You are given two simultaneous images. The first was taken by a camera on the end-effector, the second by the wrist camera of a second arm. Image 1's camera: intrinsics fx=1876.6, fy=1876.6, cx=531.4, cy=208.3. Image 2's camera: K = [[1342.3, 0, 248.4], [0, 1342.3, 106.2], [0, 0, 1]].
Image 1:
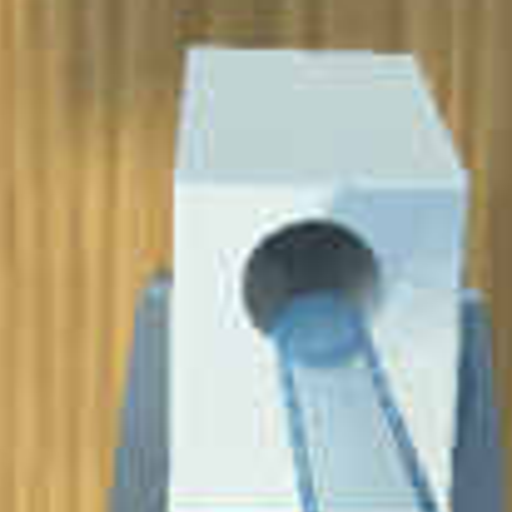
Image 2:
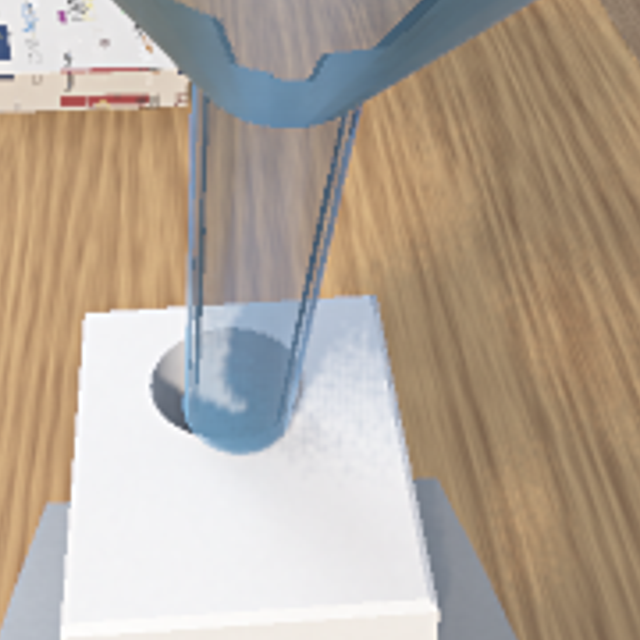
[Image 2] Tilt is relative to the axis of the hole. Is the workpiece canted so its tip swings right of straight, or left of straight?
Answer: Left
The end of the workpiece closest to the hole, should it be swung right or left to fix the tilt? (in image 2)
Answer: It should be swung right.
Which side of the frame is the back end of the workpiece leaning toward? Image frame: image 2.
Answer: Right
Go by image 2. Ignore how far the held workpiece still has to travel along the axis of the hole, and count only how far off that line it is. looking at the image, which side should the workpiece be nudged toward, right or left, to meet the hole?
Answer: left
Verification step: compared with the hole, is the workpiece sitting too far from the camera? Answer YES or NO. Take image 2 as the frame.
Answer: NO
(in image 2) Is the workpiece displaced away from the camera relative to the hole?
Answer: No
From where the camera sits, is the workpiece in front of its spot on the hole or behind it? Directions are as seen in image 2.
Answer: in front
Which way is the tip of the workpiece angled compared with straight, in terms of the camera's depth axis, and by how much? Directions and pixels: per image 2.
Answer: Away from the camera, 11°
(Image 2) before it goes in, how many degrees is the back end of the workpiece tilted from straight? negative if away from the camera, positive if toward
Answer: +11°
